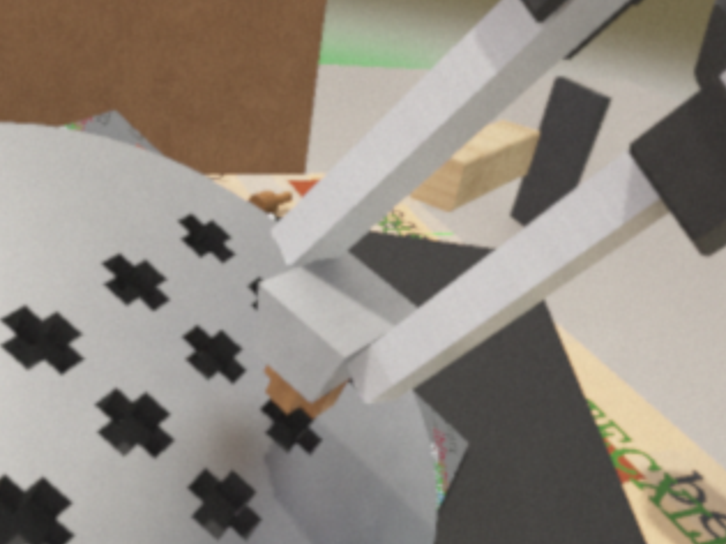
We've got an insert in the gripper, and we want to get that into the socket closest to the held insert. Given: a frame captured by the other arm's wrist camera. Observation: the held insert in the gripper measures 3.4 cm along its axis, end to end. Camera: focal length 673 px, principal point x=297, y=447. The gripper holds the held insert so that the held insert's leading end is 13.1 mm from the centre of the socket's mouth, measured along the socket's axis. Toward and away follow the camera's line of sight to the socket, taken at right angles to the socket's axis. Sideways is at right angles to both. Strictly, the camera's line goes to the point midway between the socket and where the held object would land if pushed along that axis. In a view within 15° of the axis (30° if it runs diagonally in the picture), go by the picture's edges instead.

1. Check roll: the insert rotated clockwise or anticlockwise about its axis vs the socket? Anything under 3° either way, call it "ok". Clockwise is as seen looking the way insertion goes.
clockwise
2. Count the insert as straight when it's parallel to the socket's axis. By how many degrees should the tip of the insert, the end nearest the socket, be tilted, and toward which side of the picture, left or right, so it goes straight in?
12° to the left
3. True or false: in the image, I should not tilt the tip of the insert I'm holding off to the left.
False
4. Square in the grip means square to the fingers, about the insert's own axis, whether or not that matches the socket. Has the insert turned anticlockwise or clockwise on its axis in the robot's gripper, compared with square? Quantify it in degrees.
anticlockwise, 13°
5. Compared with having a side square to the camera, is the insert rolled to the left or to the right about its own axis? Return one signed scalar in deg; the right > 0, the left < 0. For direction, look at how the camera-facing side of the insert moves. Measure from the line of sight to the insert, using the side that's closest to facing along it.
-22
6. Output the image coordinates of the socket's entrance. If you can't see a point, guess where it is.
x=291, y=424
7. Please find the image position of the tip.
x=298, y=390
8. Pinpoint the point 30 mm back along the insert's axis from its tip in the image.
x=339, y=309
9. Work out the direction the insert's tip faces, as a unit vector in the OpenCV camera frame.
[-0.34, 0.62, 0.71]
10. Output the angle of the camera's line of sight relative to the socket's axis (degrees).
47°
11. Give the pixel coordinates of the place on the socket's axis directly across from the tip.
x=315, y=401
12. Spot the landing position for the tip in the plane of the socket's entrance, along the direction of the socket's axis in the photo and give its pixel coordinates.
x=275, y=414
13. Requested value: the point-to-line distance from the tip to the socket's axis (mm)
6.0 mm
